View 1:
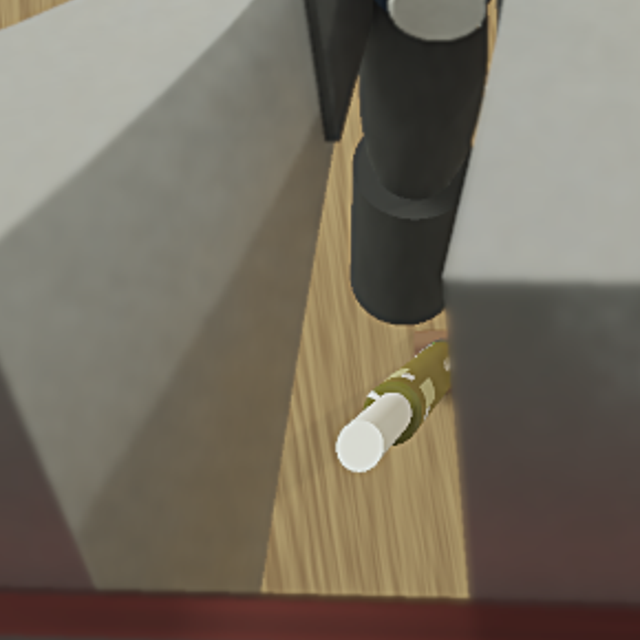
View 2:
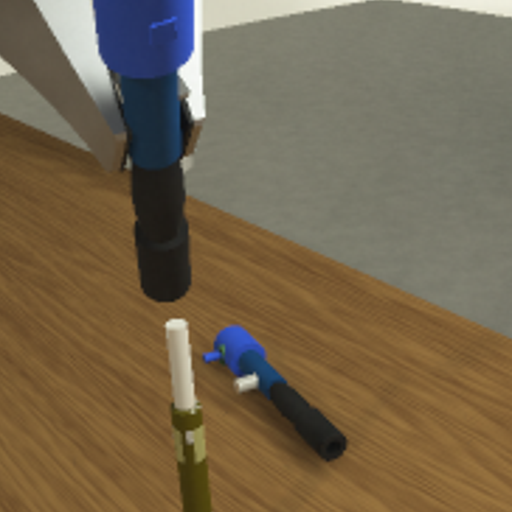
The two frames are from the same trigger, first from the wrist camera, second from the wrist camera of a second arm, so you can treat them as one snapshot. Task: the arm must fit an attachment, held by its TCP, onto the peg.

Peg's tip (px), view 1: [359, 446]
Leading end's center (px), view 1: [405, 274]
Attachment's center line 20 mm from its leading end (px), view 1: [414, 175]
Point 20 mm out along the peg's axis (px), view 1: [327, 478]
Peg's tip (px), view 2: [176, 324]
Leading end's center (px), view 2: [165, 281]
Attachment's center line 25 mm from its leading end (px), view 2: [160, 220]
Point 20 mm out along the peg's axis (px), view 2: [168, 258]
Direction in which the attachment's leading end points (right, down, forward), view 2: [-0.02, 0.59, 0.81]
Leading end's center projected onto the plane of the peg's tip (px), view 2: [175, 367]
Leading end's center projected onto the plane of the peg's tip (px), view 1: [431, 268]
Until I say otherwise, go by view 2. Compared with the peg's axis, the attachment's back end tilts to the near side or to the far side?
Near side
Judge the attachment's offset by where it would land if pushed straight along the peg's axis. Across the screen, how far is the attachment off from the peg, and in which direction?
1.4 mm to the left
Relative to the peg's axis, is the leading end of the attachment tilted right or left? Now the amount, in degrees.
0.8° left
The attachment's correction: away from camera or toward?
Away from the camera.
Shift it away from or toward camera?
Away
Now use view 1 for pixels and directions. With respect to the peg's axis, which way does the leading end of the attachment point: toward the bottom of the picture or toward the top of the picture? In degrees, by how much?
30.0° down
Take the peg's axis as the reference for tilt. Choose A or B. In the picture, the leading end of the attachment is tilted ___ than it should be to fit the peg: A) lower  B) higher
A
